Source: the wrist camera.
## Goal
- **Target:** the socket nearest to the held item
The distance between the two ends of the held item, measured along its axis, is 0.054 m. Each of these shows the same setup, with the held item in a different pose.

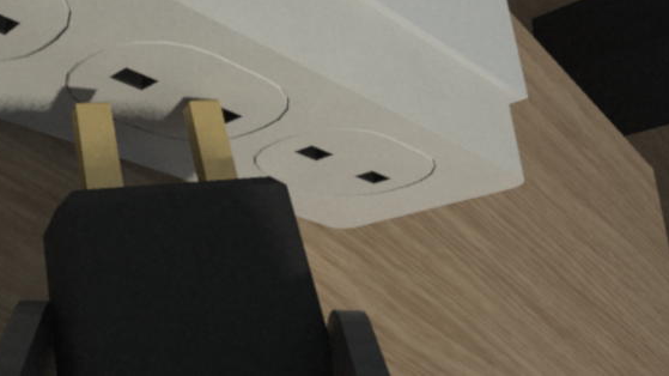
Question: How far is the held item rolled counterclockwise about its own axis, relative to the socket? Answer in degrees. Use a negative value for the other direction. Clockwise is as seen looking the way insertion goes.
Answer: 21
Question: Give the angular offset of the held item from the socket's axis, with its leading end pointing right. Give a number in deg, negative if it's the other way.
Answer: -14
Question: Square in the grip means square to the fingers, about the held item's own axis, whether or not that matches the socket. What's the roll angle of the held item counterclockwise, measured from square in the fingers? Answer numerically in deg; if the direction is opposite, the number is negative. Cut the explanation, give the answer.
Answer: -19
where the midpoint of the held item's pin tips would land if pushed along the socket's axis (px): [148, 89]

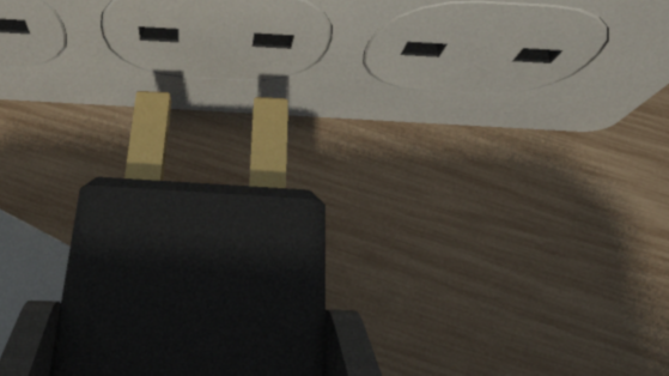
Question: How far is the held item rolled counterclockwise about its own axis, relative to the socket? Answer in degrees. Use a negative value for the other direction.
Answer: 4
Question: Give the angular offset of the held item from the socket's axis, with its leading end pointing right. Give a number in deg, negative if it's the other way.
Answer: 2
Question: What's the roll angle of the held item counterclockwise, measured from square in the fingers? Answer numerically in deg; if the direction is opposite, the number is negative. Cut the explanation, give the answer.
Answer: 4
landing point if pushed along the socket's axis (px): [215, 45]

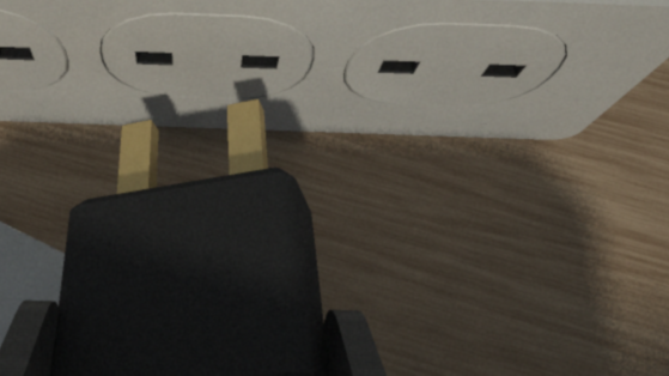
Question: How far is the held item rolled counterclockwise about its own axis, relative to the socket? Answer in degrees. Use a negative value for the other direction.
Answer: 19
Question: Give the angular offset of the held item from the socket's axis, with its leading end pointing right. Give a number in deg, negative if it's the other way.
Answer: -2
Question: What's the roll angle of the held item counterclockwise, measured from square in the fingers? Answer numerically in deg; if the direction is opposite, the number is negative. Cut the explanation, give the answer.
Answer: 20
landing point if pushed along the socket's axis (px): [194, 58]

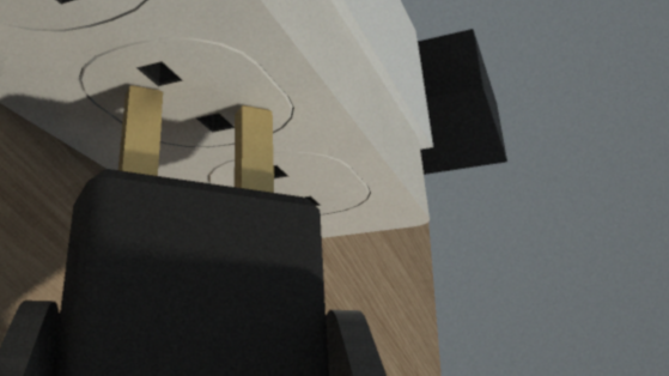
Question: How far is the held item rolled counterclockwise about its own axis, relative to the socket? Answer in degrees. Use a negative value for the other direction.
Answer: 43
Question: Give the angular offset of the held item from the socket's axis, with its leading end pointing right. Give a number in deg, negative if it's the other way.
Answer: 0
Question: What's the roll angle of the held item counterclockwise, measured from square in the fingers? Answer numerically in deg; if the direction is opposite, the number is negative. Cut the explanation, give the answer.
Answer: -18
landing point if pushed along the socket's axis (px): [200, 99]

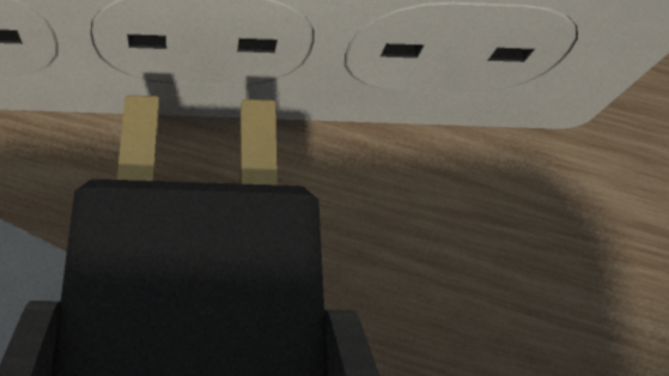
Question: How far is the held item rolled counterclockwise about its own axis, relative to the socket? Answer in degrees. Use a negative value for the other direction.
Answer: 0
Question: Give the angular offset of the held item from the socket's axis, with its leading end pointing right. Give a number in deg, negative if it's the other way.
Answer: 0
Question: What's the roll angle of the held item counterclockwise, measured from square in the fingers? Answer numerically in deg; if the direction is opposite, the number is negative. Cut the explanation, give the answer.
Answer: 0
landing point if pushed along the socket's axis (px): [202, 43]

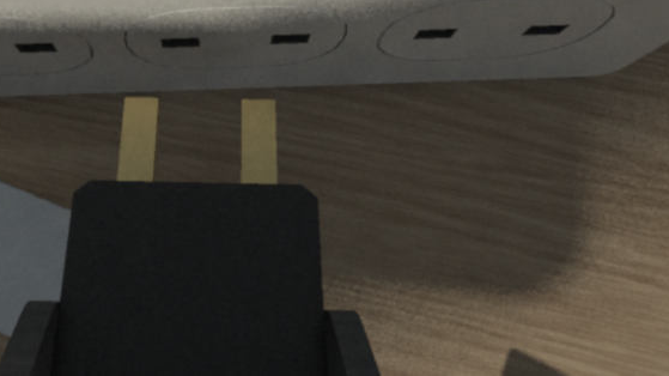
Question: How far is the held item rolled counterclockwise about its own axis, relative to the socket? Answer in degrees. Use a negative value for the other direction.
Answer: -1
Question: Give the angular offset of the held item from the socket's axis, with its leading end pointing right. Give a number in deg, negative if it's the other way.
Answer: 3
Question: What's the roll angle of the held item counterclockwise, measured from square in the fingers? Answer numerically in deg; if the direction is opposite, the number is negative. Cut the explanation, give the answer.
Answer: 2
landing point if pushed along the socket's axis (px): [198, 36]

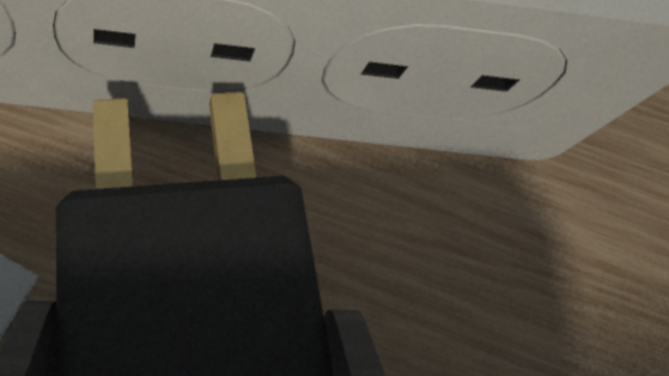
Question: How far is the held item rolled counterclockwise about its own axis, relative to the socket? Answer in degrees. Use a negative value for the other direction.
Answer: 1
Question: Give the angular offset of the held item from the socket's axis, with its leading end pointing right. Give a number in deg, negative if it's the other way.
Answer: -10
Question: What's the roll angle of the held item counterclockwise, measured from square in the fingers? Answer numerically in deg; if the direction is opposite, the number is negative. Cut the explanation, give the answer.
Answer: -5
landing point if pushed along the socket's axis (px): [172, 65]

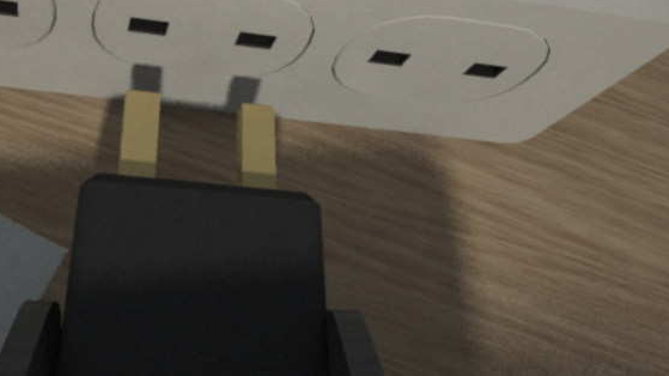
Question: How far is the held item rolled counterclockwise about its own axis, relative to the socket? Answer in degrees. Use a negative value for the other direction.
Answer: 0
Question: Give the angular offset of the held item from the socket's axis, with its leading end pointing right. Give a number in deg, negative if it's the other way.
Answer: 0
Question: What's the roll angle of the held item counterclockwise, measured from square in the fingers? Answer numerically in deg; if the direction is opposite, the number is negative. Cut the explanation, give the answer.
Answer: -10
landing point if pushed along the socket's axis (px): [202, 34]
